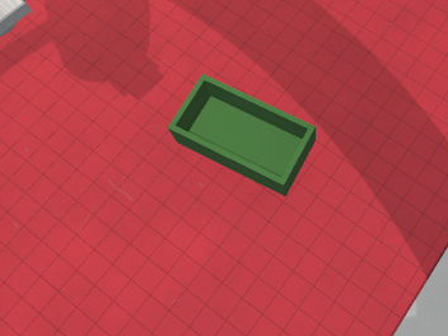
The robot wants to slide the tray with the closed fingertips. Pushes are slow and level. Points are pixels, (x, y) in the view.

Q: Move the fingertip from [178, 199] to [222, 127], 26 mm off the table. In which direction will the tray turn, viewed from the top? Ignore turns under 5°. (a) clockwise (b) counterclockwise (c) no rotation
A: a
